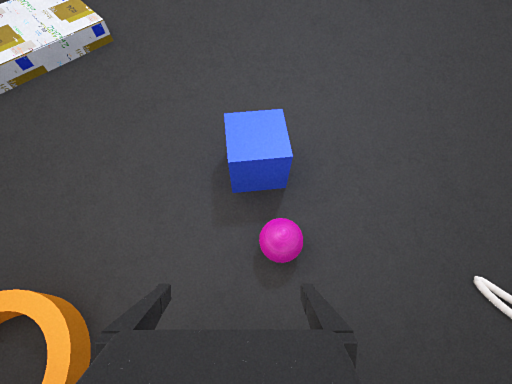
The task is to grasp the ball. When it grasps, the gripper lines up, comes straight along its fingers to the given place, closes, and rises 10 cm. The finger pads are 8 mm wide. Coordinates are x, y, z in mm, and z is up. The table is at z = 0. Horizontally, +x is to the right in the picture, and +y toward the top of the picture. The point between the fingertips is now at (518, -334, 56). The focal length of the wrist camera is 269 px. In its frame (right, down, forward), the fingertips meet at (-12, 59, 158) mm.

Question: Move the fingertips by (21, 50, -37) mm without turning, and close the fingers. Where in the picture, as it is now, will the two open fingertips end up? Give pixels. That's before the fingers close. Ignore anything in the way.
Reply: (219, 232) and (314, 232)

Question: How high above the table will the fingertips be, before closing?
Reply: 19 mm

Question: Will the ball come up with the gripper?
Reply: Yes.
